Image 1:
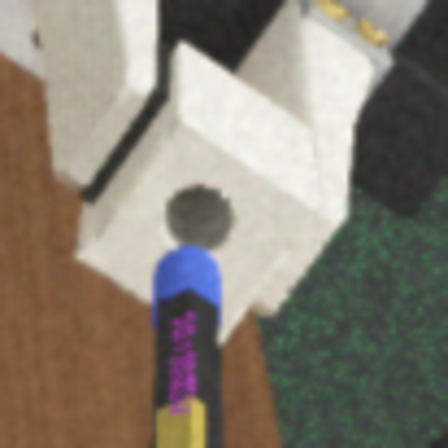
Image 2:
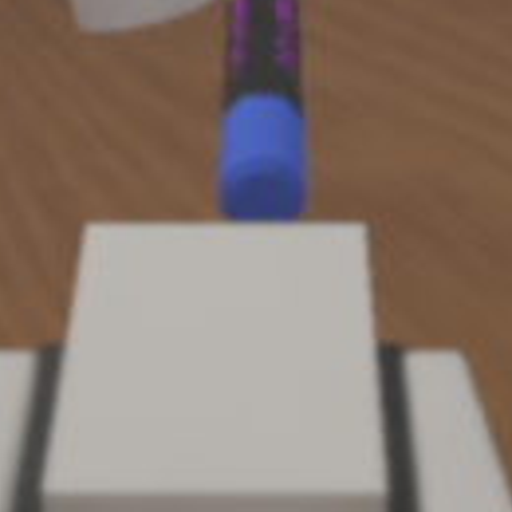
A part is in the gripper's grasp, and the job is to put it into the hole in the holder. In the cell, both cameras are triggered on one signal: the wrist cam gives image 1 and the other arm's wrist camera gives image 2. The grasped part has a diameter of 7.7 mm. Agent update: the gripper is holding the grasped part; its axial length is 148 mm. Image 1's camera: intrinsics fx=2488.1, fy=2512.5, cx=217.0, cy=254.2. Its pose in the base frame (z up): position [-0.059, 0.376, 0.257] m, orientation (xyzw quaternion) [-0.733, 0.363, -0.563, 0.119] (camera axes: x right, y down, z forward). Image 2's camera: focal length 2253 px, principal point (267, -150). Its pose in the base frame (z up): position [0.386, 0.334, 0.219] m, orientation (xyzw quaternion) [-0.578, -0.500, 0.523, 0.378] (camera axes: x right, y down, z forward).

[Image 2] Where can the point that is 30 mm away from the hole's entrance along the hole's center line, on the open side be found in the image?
(245, 161)
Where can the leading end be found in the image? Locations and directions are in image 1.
(187, 275)
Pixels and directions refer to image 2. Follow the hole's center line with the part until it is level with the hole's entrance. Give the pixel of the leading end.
(260, 336)
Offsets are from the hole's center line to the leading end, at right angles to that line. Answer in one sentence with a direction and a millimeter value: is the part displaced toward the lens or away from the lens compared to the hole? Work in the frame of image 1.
It is displaced 1 mm toward the lens.
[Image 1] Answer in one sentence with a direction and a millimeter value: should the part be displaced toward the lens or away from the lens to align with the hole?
It should be displaced 1 mm away from the lens.
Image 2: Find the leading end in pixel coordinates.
(261, 202)
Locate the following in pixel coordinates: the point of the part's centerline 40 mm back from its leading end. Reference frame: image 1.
(187, 409)
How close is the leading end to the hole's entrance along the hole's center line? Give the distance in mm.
23 mm
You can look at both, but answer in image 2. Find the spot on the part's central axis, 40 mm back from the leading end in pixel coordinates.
(263, 24)
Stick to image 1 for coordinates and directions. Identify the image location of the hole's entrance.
(198, 219)
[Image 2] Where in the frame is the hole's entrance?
(241, 333)
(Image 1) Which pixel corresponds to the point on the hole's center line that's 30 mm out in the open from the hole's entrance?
(199, 303)
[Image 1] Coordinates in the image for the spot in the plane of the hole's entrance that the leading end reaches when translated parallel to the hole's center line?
(187, 214)
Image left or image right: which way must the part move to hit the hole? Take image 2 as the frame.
Image left
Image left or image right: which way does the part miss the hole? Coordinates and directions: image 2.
Image right
